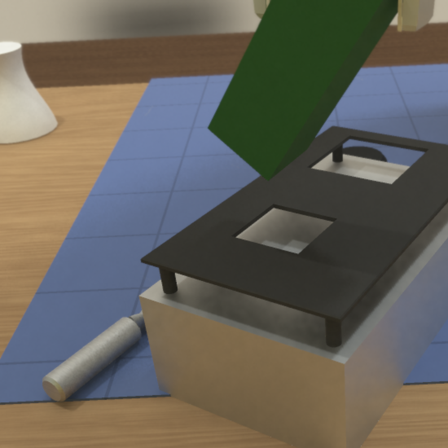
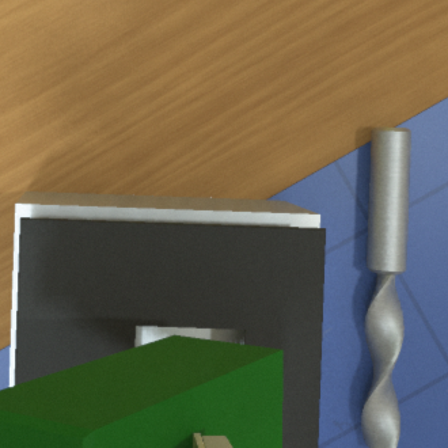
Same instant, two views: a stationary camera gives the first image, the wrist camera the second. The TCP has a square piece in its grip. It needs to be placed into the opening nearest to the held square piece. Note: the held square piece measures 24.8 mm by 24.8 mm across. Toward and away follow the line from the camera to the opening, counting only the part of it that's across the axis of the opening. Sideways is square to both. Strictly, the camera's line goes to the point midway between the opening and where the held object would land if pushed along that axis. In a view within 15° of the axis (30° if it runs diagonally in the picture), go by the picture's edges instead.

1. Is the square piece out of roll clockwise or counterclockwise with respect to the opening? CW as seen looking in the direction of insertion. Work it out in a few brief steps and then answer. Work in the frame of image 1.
Across its tip, its midline runs from [231, 118] to [284, 164]
Matched to the opening, that would run from [232, 118] to [283, 165]
So it's rolled about 2° counterclockwise
So: counterclockwise
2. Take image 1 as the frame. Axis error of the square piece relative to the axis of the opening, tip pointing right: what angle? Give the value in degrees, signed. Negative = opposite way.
-28
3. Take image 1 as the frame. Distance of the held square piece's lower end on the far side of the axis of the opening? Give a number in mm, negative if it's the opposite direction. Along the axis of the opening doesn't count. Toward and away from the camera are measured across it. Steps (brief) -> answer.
Image 1: tip at [257, 141], opening at [285, 227]
Image 2: tip at [228, 400], opening at [189, 383]
Let g be the gap along the axis, d the offset away from image 1's camera, and s the offset to the right in image 1
s ≈ -6.8 mm
In image 1 it looks 27.8 mm out along the axis: 0.88 g + 0.48 d + 0.01 s = 27.8
In image 2 it looks 6.3 mm out along the axis: 0.29 g + 0.94 d + 0.17 s = 6.3
Solving: g = 32.9 mm, d = -2.2 mm
So: -2.2
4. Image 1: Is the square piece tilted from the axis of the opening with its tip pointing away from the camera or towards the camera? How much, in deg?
22° away
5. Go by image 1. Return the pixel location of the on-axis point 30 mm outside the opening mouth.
[279, 146]
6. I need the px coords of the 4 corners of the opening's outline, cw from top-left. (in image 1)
[231, 236], [273, 203], [337, 218], [298, 253]
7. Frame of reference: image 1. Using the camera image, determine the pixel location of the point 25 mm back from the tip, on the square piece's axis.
[291, 83]
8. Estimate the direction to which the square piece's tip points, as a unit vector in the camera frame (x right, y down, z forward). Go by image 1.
[-0.45, 0.53, 0.72]
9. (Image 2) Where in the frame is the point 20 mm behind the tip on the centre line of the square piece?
[182, 423]
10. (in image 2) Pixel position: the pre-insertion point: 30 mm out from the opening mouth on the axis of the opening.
[205, 422]
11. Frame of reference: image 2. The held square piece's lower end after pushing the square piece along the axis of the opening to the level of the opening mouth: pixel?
[207, 360]
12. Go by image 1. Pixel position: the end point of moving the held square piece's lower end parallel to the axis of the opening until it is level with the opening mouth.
[265, 231]
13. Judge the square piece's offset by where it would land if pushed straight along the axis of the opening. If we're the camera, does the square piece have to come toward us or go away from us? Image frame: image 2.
away from us
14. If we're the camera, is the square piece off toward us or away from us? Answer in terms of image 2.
toward us
